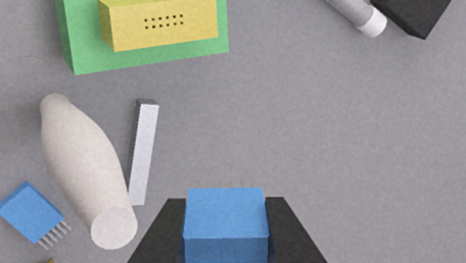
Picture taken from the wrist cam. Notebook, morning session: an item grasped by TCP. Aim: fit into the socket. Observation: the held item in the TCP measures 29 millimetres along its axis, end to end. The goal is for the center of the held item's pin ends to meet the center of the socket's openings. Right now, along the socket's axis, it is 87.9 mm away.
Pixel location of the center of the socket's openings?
(164, 21)
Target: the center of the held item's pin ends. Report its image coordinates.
(225, 186)
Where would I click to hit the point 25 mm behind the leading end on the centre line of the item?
(226, 240)
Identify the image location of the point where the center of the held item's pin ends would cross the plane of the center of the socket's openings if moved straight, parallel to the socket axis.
(131, 85)
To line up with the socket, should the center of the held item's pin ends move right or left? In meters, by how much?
Right, 0.0129 m
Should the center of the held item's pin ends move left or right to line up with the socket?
Right
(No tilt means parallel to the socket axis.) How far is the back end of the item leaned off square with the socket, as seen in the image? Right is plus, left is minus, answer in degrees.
-21.7°
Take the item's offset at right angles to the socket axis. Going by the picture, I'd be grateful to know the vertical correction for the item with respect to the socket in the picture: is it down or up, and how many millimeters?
Up, 21.3 mm
